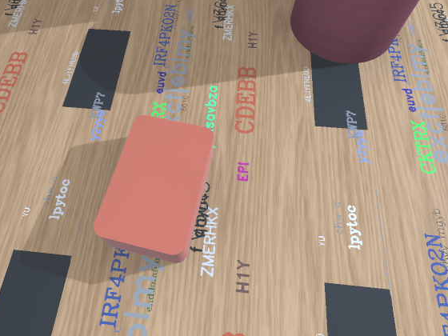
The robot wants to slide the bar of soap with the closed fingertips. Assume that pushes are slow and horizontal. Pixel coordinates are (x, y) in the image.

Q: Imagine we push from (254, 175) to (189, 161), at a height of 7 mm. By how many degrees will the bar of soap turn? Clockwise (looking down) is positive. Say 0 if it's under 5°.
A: -23
